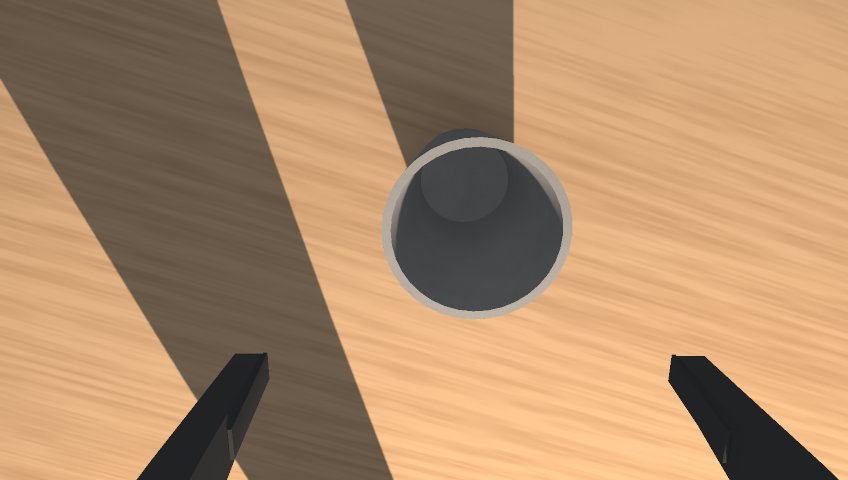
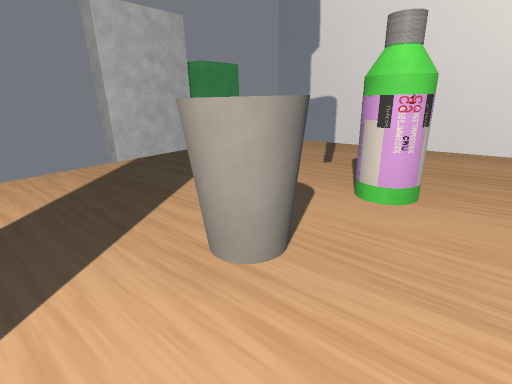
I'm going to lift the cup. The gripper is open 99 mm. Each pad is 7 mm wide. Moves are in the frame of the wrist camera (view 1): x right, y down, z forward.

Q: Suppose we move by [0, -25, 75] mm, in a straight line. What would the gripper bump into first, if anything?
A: Nothing
